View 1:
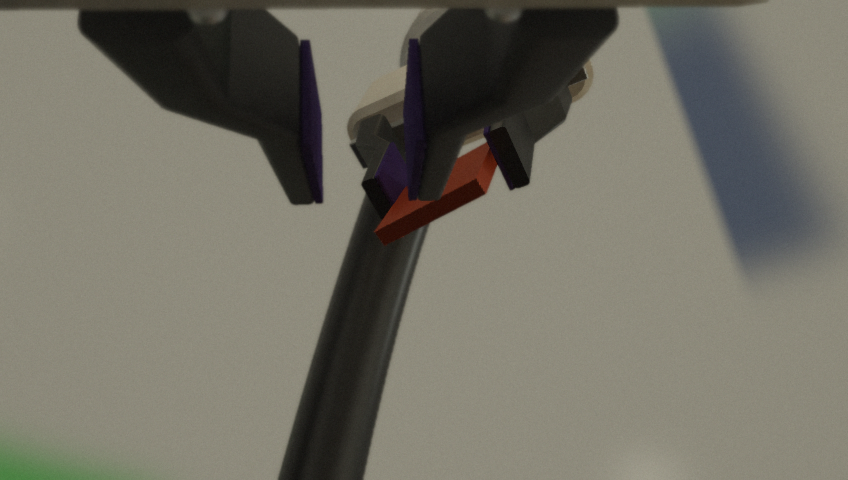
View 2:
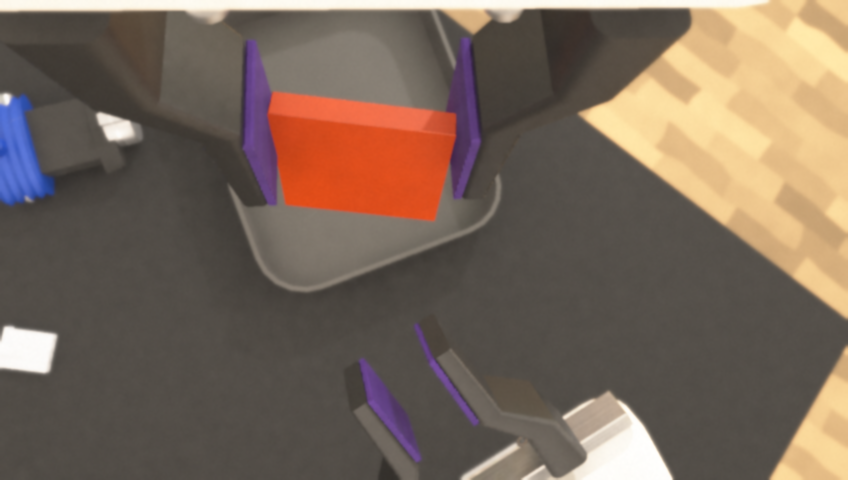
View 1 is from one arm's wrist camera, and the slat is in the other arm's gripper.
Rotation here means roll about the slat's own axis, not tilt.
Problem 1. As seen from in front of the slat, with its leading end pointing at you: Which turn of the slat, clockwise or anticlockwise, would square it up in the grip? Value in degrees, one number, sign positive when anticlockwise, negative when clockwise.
-8
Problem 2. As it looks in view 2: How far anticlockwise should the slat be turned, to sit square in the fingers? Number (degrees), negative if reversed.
8
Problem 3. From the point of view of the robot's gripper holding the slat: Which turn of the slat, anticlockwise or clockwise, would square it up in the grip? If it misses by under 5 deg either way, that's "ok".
Anticlockwise
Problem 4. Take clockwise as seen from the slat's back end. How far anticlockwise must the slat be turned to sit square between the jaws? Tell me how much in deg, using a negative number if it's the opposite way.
8
